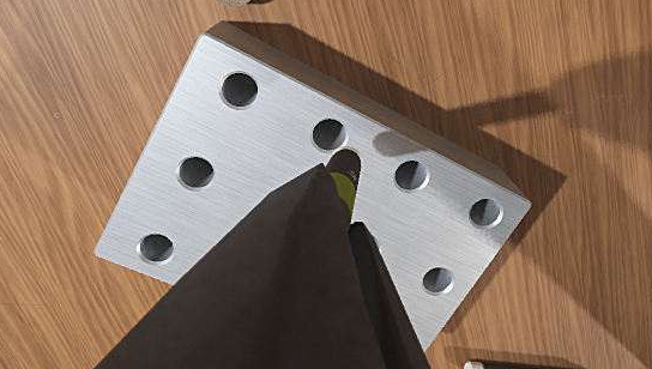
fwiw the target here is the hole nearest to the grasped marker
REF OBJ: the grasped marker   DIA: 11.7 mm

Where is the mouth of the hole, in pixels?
(329, 135)
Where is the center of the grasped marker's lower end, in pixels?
(347, 160)
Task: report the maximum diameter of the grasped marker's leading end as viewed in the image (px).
25 px
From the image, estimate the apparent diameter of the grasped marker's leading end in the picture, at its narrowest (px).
25 px
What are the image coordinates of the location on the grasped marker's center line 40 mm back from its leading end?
(338, 182)
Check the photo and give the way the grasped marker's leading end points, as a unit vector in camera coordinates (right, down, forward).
[0.05, -0.03, 1.00]
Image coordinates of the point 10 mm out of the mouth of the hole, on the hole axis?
(330, 144)
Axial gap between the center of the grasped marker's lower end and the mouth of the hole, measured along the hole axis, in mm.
20.5 mm
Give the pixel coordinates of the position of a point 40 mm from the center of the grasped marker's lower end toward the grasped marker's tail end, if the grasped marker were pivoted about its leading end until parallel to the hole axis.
(357, 215)
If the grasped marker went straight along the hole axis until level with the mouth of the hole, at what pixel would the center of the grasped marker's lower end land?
(343, 140)
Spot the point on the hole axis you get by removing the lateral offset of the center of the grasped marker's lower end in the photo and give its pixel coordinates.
(331, 155)
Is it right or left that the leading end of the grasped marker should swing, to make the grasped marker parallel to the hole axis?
left
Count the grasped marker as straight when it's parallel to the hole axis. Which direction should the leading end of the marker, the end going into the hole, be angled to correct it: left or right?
left
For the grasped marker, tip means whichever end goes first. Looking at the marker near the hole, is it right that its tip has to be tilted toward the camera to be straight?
Yes
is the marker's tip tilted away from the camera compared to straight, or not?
yes
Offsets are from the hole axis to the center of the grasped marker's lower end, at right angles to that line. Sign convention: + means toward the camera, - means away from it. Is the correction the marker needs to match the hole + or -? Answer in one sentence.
The correction is +.
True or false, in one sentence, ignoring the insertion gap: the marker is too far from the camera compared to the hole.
True, it is too far from the camera.
